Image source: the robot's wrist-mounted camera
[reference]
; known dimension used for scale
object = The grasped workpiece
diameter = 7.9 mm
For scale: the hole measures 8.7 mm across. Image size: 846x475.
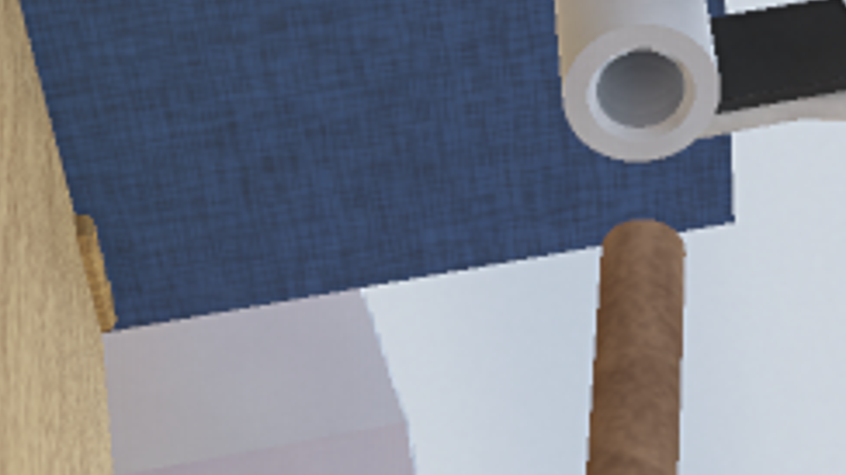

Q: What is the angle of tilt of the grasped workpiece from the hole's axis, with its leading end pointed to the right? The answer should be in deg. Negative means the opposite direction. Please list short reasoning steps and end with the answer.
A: Leading end at (643, 242)
20 mm back along its center line: (635, 403)
If it were straight, that would be at (661, 388)
The difference has a component of 27.2 px to the left
At about 11.44 px/mm, that's 27.2 / 11.44 = 2.4 mm
Its back end leans asin(2.4 / 20) = 7° that way, so its leading end points to the right
Answer: +7
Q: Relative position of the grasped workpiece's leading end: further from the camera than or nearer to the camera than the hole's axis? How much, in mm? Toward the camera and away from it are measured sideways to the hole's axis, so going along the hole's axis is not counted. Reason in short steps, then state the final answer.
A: Leading end at (643, 242), hole at (641, 95)
Gap along the axis ≈ 16.5 mm
Pushed straight in, it lands at (631, 136)
Its miss has a component of 39.8 px further from the camera
Scale that way ≈ 8.74 px/mm
Offset = 39.8 / 8.74 = 4.6 mm
Answer: 4.6 mm further
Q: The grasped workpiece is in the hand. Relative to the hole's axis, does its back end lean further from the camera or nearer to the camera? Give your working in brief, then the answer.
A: Leading end at (643, 242)
20 mm back along its center line: (635, 403)
If it were straight, that would be at (661, 388)
The difference has a component of 13.4 px further from the camera
At about 8.47 px/mm, that's 13.4 / 8.47 = 1.6 mm
Its back end leans asin(1.6 / 20) = 5° that way, so its leading end points nearer to the camera
Answer: further
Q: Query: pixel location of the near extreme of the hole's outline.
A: (636, 56)
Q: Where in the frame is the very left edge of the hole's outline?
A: (597, 101)
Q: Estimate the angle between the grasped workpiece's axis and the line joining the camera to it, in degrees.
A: 44
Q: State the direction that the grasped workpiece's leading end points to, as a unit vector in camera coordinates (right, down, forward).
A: [0.04, -0.84, 0.54]
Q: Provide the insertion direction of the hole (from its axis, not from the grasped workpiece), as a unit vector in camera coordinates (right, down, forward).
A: [-0.07, -0.78, 0.62]
